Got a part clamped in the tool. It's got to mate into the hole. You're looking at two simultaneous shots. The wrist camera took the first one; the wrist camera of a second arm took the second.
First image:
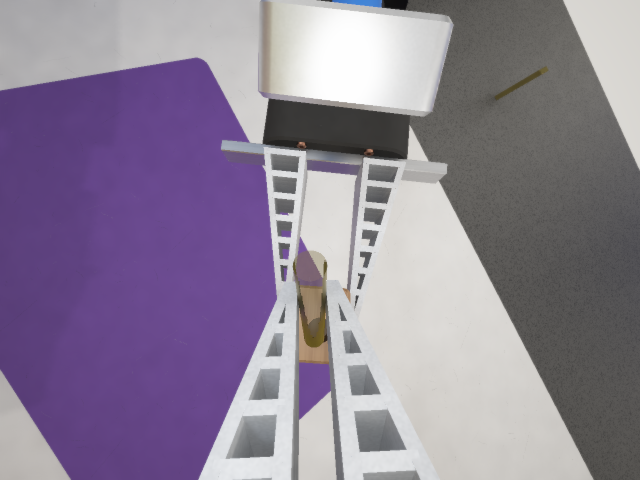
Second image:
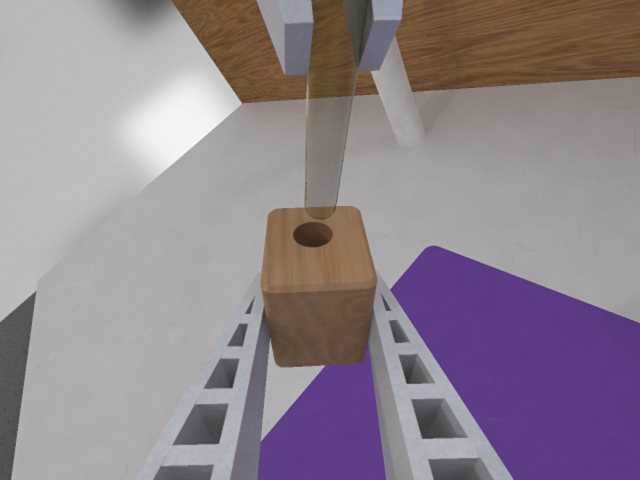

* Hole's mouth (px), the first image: (319, 330)
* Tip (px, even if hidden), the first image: (314, 337)
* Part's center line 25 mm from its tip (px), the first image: (313, 319)
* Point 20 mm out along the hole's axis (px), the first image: (320, 333)
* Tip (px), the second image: (320, 207)
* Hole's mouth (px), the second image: (312, 234)
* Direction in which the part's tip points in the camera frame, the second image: [-0.05, 0.52, 0.85]
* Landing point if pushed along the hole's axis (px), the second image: (320, 227)
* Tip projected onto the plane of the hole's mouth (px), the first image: (314, 336)
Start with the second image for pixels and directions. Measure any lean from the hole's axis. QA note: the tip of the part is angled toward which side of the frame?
Left
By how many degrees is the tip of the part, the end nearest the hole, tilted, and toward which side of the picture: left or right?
3° to the left
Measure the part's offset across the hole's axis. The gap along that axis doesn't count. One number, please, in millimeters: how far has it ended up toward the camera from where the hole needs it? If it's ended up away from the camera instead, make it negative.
-2.9 mm
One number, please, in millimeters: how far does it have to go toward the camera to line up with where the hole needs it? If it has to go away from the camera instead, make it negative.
+2.9 mm
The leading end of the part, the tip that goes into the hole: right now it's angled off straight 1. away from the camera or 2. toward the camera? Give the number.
1
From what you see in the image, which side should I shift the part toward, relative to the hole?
The left
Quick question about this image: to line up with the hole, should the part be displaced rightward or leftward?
It should be displaced leftward.
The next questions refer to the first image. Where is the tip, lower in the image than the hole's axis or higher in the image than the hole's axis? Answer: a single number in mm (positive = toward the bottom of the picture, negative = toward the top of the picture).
2.7
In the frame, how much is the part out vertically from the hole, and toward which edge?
2.7 mm, toward the bottom edge
